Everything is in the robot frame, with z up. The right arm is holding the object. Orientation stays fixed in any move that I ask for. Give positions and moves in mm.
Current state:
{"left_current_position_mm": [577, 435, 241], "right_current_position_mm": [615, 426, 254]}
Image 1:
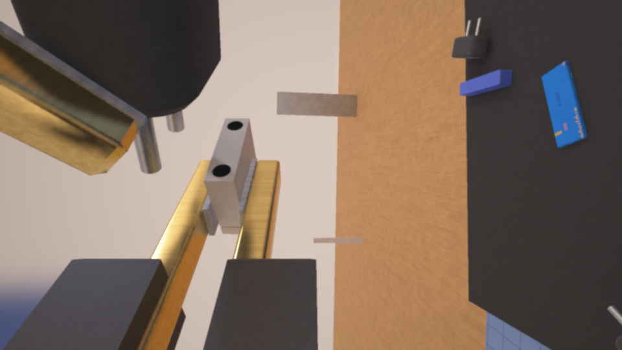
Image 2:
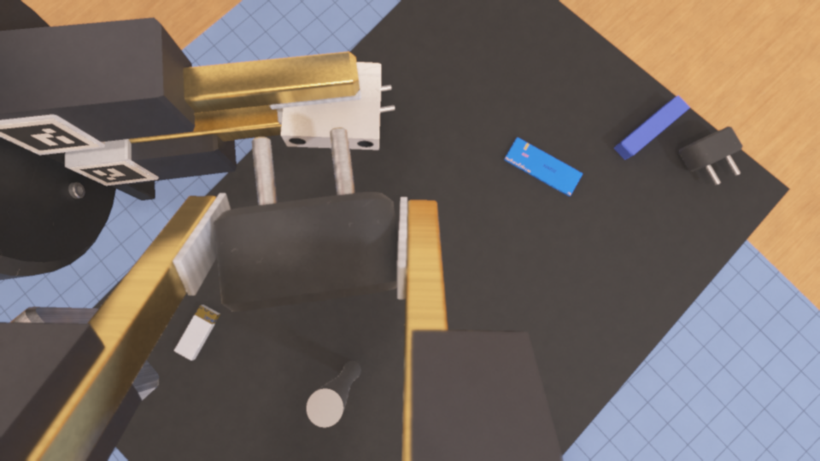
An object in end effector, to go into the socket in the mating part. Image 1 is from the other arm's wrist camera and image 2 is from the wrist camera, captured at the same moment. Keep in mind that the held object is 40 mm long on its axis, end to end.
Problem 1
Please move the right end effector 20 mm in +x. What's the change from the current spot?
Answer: [20, 0, 0]
